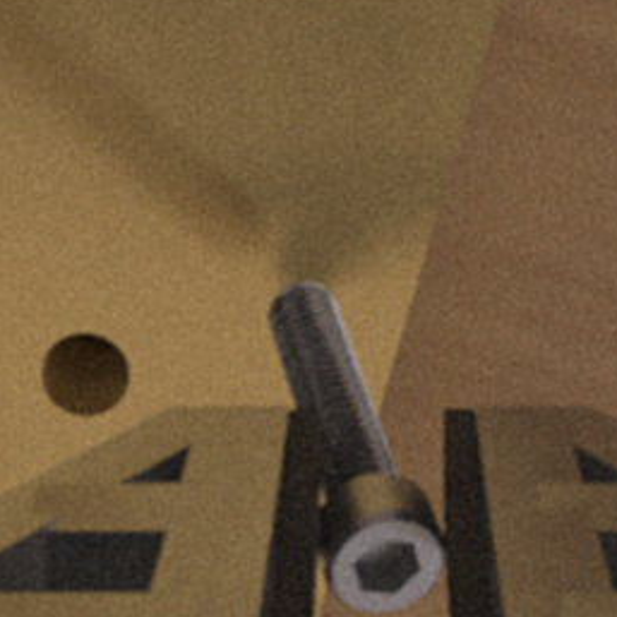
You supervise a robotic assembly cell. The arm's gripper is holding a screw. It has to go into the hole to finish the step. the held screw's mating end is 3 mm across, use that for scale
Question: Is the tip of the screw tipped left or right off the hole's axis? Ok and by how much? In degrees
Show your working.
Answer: Tip at [300, 309]
10 mm back along its center line: [349, 453]
If it were straight, that would be at [292, 410]
The difference has a component of 65.2 px right
At about 25.69 px/mm, that's 65.2 / 25.69 = 2.5 mm
Its back end leans asin(2.5 / 10) = 14° that way, so its tip points left
Final answer: 14 degrees left
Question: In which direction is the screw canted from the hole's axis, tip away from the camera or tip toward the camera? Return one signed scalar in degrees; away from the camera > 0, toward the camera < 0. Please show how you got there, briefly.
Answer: Tip at [300, 309]
10 mm back along its center line: [349, 453]
If it were straight, that would be at [292, 410]
The difference has a component of 37.6 px away from the camera
At about 24.17 px/mm, that's 37.6 / 24.17 = 1.6 mm
Its back end leans asin(1.6 / 10) = 9° that way, so its tip points toward the camera
Final answer: -9
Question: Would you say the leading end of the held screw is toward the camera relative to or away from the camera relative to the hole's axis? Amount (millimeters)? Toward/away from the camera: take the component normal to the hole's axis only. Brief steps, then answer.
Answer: Tip at [300, 309], hole at [85, 374]
Gap along the axis ≈ 2.6 mm
Pushed straight in, it lands at [302, 285]
Its miss has a component of 126.4 px toward the camera
Scale that way ≈ 21.48 px/mm
Offset = 126.4 / 21.48 = 5.9 mm
Final answer: 5.9 mm toward
